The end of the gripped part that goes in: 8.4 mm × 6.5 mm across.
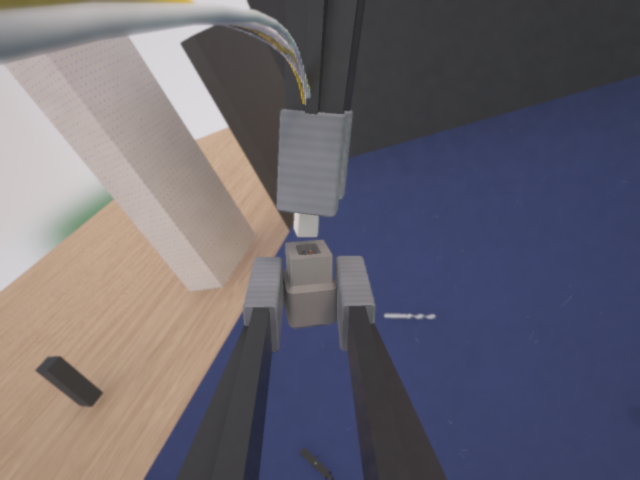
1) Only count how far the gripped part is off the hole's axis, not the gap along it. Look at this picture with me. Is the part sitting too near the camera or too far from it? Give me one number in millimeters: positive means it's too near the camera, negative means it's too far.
-3.9 mm

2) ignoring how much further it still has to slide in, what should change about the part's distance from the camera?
make it closer

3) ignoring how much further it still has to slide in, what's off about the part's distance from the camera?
it's too far

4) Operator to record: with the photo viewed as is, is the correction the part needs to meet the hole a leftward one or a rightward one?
Rightward

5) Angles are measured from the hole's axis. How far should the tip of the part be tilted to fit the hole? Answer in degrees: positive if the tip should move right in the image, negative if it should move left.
+5°

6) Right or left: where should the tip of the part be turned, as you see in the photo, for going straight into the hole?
right

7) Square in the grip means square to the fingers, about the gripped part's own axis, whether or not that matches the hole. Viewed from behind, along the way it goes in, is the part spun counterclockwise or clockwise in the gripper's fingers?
counterclockwise

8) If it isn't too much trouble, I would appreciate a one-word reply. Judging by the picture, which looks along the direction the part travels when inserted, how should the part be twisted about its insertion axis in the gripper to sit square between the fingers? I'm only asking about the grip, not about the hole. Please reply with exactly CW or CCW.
CW

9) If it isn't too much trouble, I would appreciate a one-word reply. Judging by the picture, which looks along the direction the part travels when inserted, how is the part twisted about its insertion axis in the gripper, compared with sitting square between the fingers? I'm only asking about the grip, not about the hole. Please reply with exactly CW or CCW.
CCW
